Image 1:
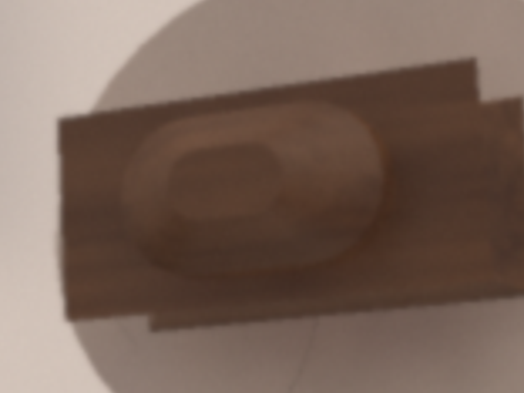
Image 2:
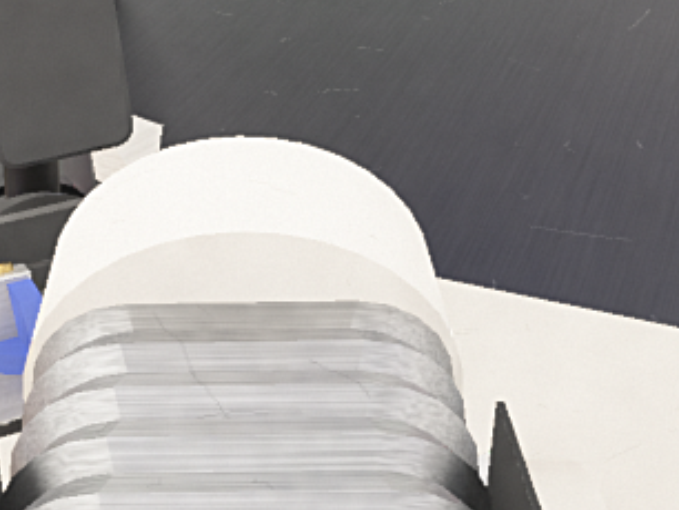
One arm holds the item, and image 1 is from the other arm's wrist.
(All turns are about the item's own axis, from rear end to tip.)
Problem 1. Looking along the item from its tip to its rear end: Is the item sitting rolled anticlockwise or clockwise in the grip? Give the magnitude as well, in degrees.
0.0°
